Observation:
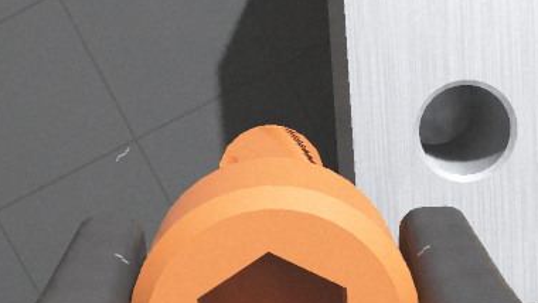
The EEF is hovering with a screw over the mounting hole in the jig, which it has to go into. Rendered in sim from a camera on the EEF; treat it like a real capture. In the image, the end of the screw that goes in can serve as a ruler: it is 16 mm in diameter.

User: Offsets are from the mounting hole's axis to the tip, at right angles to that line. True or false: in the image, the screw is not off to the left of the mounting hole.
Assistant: False
